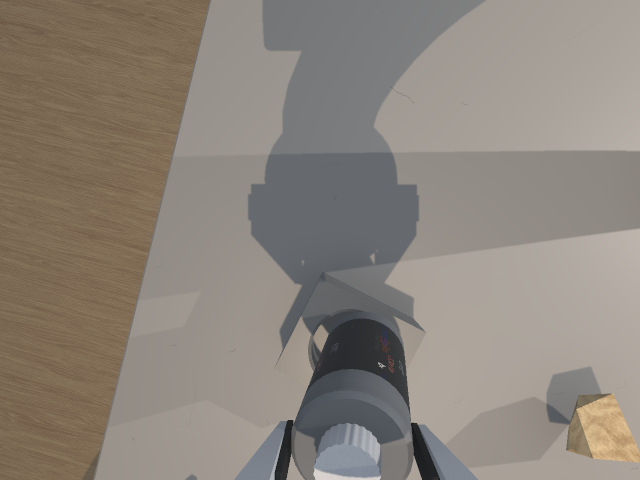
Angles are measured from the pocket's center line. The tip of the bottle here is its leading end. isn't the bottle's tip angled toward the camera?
yes
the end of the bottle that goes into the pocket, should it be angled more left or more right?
left
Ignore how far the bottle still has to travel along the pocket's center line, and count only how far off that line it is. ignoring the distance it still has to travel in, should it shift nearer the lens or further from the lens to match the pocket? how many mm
further from the lens, 2.4 mm
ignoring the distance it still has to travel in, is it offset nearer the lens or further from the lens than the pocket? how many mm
nearer the lens, 2.4 mm
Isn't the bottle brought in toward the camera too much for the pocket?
Yes
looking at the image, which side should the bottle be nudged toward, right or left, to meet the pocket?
left
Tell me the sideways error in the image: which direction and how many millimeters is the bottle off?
Right, 8.7 mm
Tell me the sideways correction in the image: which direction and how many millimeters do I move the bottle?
Left, 8.7 mm
